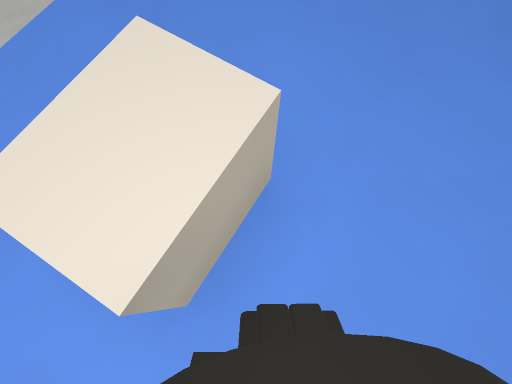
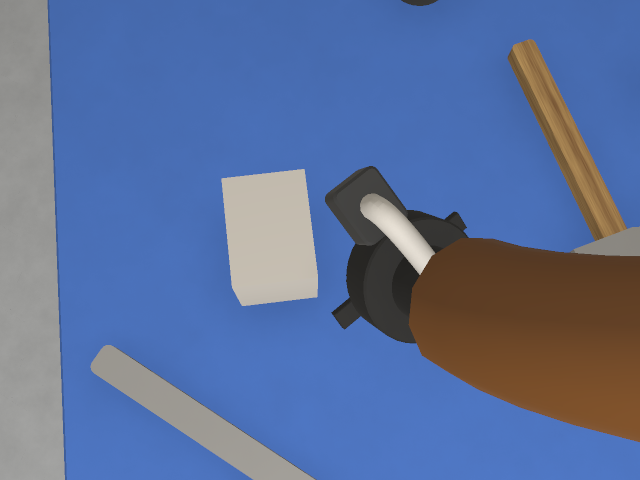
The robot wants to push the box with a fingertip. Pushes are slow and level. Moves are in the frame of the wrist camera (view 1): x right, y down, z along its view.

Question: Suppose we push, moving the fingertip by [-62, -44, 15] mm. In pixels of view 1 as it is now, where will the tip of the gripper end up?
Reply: [118, 189]

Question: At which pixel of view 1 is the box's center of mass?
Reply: [165, 184]

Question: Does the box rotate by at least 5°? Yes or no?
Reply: Yes
